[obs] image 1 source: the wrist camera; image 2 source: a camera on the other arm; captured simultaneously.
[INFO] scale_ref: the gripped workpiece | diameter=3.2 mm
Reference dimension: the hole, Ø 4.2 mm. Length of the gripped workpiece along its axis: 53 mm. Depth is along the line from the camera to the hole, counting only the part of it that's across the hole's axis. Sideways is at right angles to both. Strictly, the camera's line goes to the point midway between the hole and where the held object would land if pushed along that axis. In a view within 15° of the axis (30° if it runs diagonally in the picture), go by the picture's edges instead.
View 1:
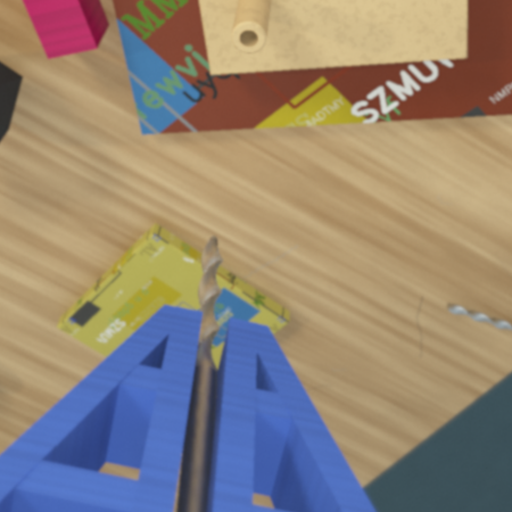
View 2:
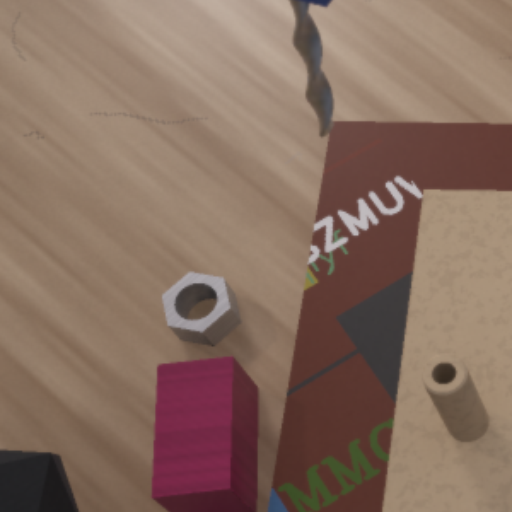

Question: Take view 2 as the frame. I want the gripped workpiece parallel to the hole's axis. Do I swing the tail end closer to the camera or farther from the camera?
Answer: closer
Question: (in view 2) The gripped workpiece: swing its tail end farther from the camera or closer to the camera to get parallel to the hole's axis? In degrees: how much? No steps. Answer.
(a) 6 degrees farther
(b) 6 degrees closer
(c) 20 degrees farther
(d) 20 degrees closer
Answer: b
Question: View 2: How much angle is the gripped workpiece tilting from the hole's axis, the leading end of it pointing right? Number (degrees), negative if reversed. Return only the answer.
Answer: -10
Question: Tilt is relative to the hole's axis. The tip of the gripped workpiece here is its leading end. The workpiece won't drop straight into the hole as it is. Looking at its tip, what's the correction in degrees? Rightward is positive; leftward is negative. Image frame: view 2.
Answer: +10°
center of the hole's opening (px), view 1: [248, 38]
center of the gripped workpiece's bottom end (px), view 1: [213, 244]
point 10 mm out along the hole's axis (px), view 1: [245, 59]
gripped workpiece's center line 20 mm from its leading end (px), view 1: [207, 327]
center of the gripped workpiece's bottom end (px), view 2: [326, 128]
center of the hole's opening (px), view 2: [444, 373]
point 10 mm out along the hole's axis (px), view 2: [431, 346]
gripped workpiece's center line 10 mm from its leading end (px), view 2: [312, 64]
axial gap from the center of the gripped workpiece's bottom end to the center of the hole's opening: 69 mm
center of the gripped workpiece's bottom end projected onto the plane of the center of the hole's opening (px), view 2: [444, 371]
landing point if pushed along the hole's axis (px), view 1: [248, 36]
